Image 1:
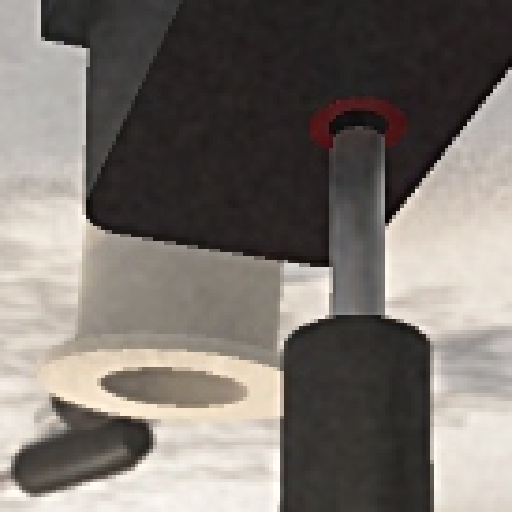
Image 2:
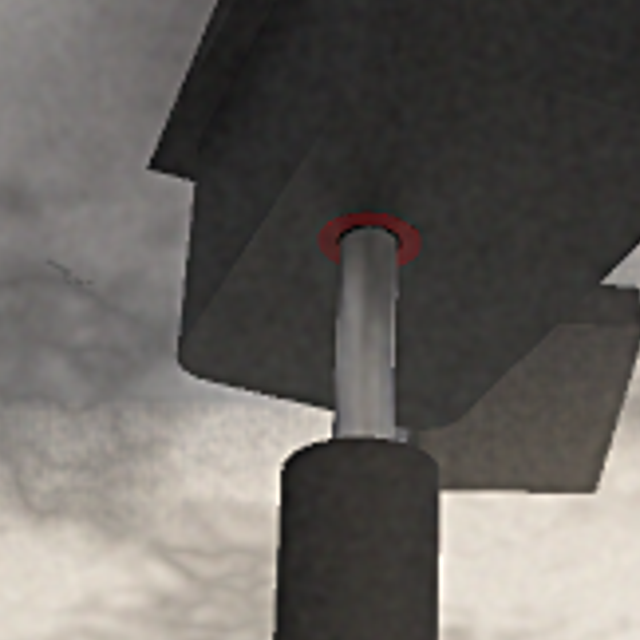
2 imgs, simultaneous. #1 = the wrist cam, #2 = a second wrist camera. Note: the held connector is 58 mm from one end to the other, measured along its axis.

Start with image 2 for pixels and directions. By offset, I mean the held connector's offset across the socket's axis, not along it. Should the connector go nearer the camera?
No
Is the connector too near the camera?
Yes
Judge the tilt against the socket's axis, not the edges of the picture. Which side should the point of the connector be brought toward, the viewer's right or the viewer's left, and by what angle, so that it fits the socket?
The viewer's right, 2°
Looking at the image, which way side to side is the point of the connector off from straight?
Left
